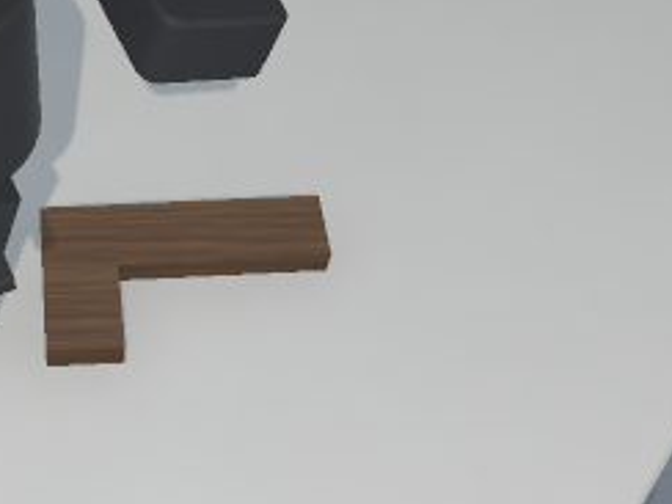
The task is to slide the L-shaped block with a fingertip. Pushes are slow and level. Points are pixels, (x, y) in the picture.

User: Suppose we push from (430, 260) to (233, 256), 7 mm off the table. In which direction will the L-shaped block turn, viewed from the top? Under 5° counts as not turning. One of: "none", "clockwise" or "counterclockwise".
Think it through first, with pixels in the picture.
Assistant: In the picture, it goes mostly left.
The center of mass is at (158, 257).
The push's line passes through the center of mass.
Pushing left, through the center of mass, slides it with almost no turn.
Answer: none
